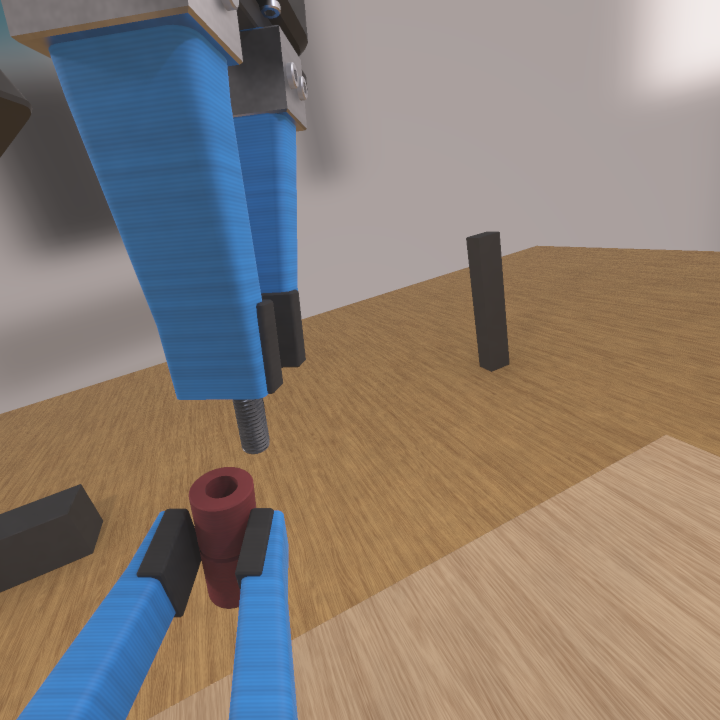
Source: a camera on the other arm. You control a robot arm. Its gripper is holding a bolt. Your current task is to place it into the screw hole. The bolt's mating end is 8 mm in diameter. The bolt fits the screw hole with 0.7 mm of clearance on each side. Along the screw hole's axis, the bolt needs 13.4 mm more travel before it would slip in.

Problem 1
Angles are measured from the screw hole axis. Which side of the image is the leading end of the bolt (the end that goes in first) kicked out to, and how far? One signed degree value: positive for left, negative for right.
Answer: -3°
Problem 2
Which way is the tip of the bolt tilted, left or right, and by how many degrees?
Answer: Right, 3 degrees
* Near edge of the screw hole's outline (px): (222, 497)
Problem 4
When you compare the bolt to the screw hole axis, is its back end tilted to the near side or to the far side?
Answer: Near side
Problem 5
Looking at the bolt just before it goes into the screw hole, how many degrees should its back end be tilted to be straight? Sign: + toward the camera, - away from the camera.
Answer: -7°
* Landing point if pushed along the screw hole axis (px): (259, 481)
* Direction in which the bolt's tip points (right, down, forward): [-0.01, 0.84, 0.54]
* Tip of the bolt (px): (256, 444)
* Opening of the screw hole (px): (221, 486)
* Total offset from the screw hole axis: 11 mm
